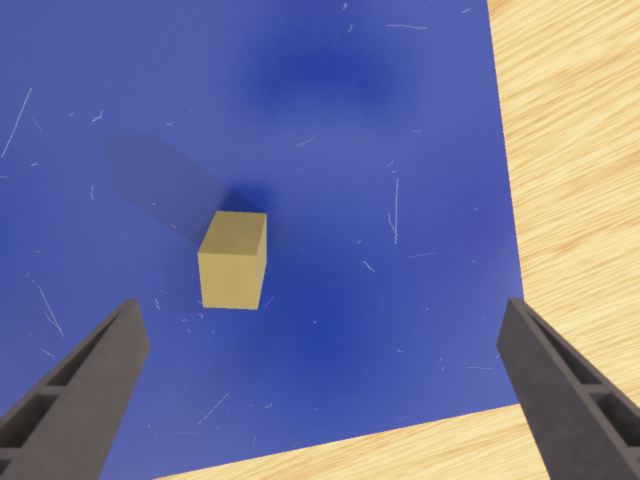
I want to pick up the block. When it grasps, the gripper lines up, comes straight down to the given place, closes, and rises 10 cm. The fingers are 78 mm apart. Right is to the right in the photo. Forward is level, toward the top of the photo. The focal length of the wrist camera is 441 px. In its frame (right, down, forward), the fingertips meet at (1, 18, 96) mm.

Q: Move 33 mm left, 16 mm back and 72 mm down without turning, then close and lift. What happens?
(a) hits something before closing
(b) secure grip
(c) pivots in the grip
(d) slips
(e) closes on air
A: b

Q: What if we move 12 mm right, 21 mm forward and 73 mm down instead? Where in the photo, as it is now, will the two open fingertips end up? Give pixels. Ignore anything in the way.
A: (242, 129) and (473, 128)

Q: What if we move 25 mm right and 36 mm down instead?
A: (274, 239) and (545, 238)

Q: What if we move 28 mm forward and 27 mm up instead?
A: (29, 300) and (621, 298)

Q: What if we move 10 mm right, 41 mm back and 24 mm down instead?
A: (230, 371) and (479, 370)

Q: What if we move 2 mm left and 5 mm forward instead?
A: (129, 306) and (496, 304)

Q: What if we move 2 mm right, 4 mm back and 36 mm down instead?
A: (195, 250) and (462, 249)

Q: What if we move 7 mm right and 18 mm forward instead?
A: (160, 255) and (555, 253)

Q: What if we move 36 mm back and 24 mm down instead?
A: (195, 362) and (449, 361)
